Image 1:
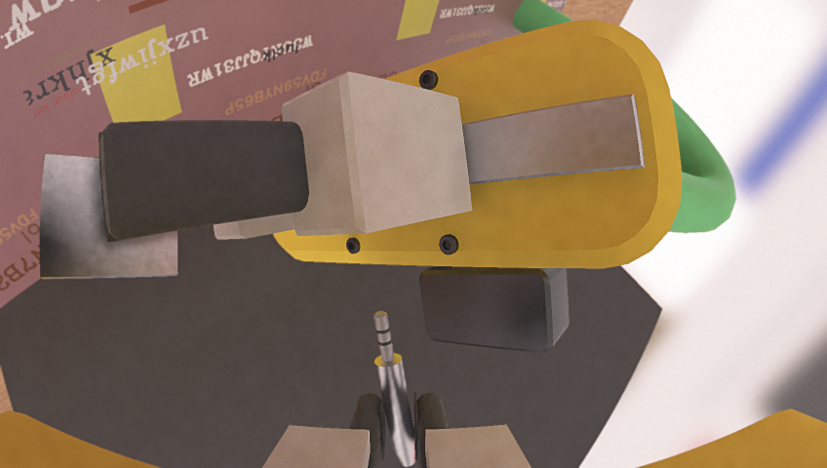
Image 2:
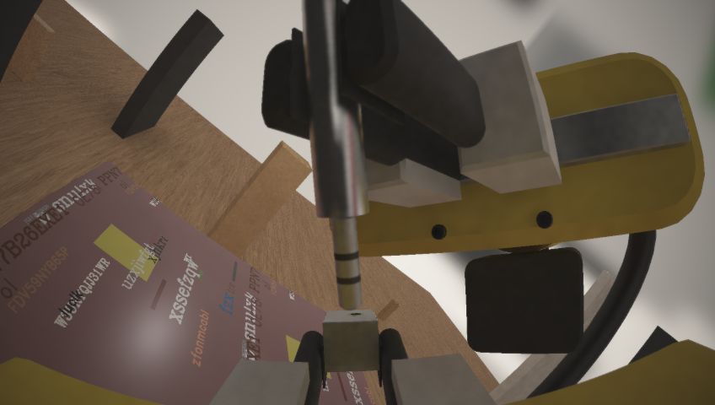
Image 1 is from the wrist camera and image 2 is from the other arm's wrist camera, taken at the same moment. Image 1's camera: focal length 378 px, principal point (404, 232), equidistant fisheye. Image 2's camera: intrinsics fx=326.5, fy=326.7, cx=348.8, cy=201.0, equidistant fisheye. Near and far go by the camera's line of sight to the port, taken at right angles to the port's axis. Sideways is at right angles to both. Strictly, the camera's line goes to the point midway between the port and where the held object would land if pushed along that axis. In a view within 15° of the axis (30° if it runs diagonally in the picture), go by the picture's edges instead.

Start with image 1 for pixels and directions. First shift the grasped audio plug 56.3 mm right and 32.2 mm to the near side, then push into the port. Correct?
No. That move goes the wrong way. Tilt the grasped audio plug's tail end 11° left and 9° to the near side, pivoting on its tip. Shift the grasped audio plug 56.3 mm left and 32.2 mm to the near side. Then guide it straight in.
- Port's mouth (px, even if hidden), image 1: (97, 274)
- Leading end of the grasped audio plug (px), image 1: (379, 312)
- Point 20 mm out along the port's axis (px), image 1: (112, 396)
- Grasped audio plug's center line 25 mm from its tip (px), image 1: (394, 392)
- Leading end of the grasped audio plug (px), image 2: (351, 307)
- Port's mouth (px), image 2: (355, 314)
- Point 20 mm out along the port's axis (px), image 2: (353, 257)
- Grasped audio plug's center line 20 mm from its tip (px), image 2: (339, 170)
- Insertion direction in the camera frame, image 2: [0.04, 0.99, -0.17]
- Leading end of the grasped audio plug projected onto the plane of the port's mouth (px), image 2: (354, 386)
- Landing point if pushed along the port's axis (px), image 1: (379, 263)
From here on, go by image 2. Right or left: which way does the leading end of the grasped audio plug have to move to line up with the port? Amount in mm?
0.9 mm right
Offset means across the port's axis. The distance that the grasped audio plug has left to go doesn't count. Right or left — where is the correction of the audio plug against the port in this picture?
Right
